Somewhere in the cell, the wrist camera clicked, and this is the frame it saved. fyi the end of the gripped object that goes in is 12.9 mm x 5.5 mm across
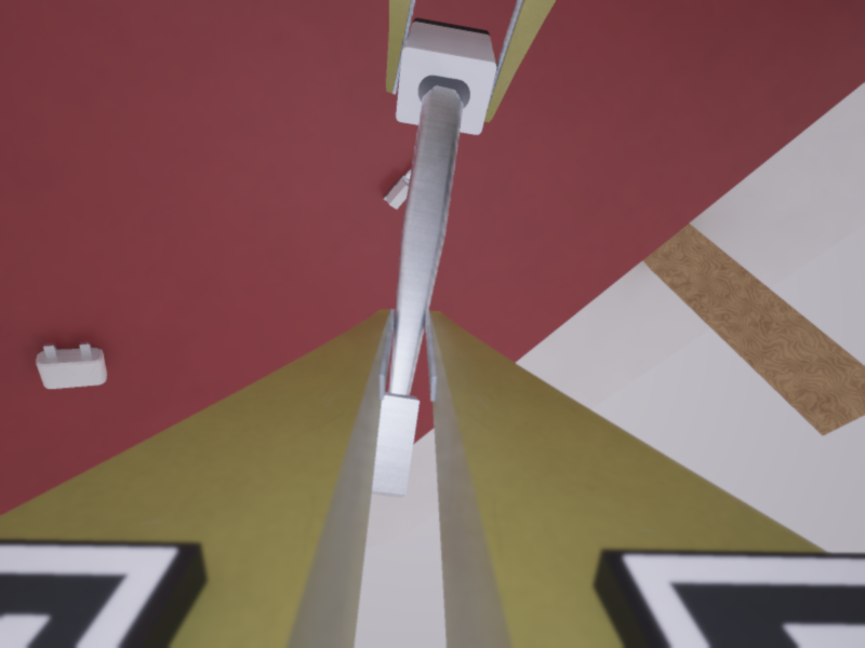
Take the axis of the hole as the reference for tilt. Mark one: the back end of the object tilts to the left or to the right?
left
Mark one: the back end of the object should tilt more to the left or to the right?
right
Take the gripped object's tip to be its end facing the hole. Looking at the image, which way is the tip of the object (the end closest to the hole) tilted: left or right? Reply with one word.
right
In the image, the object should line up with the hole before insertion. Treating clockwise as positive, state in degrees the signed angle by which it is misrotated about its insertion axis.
+4°
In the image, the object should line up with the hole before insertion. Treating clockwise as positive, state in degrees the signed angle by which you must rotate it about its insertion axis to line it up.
-4°
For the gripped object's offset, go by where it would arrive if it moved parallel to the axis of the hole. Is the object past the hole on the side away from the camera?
No
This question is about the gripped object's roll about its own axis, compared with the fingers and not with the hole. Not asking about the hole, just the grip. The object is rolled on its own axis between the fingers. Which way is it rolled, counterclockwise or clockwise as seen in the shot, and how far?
Clockwise, 6°
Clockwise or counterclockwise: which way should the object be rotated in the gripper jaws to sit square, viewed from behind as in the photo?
Counterclockwise
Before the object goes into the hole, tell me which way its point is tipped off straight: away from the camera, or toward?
Toward
